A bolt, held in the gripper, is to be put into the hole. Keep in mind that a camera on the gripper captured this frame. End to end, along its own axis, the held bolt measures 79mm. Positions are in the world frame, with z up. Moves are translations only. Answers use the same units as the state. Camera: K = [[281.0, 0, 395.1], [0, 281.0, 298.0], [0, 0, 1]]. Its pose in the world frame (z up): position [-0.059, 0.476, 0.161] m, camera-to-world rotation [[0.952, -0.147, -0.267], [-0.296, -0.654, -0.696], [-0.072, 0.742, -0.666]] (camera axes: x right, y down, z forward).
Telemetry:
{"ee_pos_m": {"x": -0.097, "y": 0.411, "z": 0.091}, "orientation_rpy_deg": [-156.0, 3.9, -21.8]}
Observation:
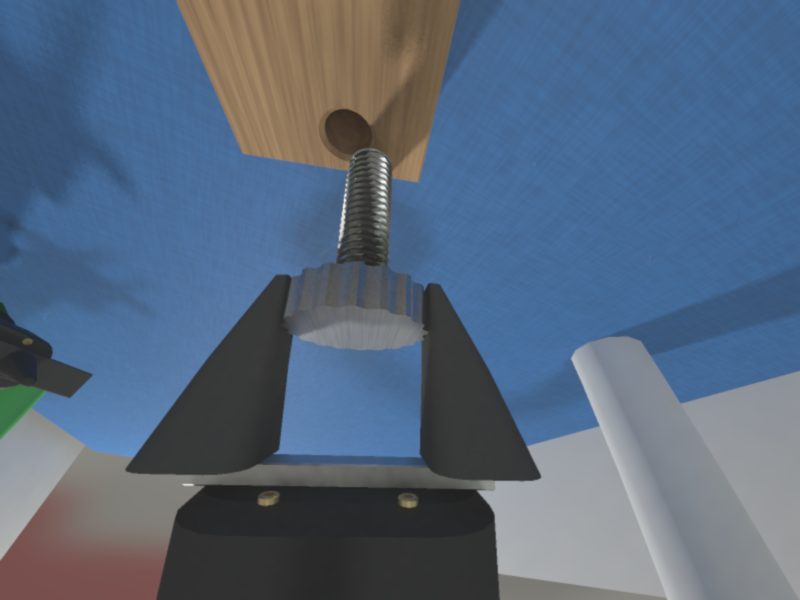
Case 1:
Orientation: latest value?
[-156.0, 3.9, -21.8]
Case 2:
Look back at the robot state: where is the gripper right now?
{"x": -0.097, "y": 0.411, "z": 0.091}
